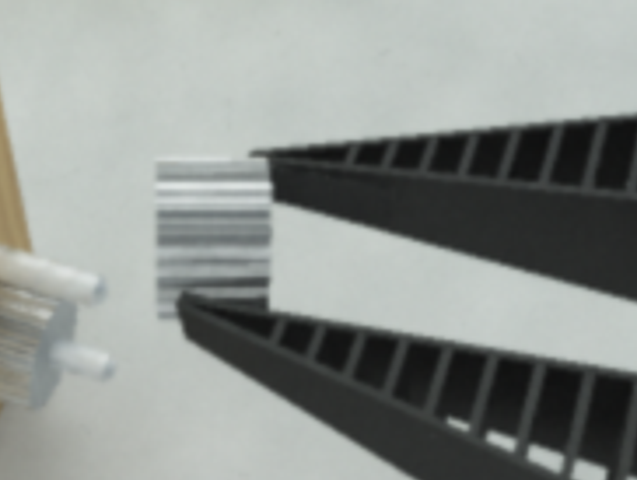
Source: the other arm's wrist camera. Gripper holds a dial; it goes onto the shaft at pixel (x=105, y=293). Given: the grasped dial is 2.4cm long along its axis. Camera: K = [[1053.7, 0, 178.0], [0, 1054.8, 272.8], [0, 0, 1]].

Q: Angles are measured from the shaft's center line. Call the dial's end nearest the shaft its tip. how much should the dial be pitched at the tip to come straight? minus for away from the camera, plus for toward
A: -11°
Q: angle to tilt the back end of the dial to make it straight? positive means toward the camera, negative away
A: +11°
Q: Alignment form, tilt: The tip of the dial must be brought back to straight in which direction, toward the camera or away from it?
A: The tip must be brought back 11° away from the camera.
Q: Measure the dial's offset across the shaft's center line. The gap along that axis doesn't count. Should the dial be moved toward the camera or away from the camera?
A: away from the camera
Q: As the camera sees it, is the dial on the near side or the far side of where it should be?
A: the near side
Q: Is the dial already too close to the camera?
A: Yes
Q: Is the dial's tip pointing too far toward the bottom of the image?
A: Yes
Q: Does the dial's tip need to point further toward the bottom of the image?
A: No
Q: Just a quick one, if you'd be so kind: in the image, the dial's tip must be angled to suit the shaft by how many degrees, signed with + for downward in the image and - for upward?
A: -16°
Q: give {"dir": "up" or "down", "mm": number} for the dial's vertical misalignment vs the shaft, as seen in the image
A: {"dir": "up", "mm": 15.3}
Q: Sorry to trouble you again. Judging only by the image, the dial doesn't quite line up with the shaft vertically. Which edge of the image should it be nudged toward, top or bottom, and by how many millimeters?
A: Bottom, 15.3 mm
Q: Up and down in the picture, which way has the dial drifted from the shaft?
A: Up
